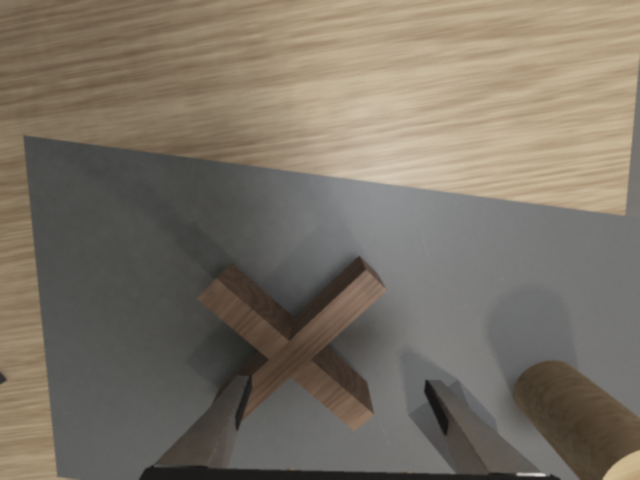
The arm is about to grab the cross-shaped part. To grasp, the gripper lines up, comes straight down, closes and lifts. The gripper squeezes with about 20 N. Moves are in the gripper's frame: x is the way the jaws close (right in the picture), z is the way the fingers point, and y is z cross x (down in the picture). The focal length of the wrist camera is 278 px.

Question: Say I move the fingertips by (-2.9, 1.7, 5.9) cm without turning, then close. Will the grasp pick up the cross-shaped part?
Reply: Yes.
